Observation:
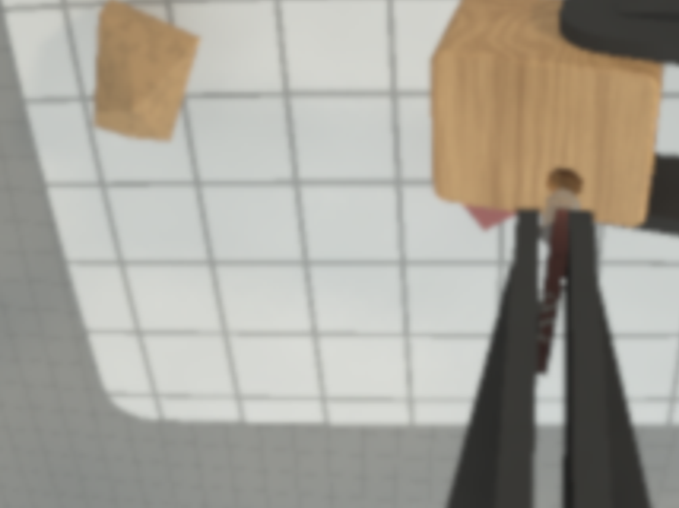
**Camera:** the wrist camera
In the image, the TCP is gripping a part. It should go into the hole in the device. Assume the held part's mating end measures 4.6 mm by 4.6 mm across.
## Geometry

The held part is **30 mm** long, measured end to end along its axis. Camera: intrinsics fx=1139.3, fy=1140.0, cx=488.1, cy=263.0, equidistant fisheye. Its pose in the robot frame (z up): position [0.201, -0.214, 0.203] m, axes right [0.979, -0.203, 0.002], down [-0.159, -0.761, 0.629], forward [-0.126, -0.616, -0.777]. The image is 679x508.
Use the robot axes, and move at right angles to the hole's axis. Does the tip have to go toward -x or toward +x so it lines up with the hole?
-x
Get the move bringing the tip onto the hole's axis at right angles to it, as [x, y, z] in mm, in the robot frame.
[-1.7, -3.5, -0.3]
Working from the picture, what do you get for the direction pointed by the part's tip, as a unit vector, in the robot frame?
[0.13, -0.01, -0.99]
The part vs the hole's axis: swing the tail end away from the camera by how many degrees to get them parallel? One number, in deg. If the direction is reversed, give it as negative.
1.2
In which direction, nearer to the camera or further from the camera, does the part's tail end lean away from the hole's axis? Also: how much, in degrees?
1.2° nearer
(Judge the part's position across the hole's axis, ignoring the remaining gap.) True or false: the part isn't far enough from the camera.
True
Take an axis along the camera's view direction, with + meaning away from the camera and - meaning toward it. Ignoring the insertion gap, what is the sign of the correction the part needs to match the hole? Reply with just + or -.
+
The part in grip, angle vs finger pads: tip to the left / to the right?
right
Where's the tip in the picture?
(563, 198)
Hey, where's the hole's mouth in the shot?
(564, 183)
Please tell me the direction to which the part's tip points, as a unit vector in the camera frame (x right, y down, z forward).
[0.13, -0.64, 0.76]
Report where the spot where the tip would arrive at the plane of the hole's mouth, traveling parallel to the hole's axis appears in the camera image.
(572, 162)
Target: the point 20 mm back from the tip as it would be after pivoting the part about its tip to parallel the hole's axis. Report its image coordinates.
(537, 298)
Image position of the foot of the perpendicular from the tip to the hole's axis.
(555, 219)
